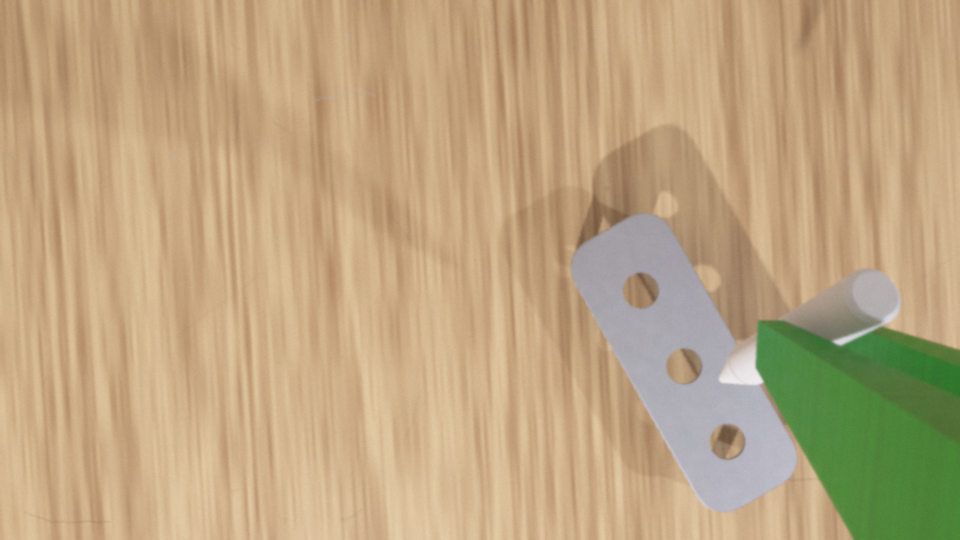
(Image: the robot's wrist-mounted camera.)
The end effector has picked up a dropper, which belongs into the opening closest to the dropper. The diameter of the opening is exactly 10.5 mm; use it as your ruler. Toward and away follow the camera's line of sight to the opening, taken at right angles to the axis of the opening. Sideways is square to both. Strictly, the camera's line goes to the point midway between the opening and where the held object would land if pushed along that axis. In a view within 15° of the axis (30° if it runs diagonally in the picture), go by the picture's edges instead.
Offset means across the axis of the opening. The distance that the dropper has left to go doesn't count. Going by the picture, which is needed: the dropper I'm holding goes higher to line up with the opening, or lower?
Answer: lower

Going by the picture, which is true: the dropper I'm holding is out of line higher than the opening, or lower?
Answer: higher

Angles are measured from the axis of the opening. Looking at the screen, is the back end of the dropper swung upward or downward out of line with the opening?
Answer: upward
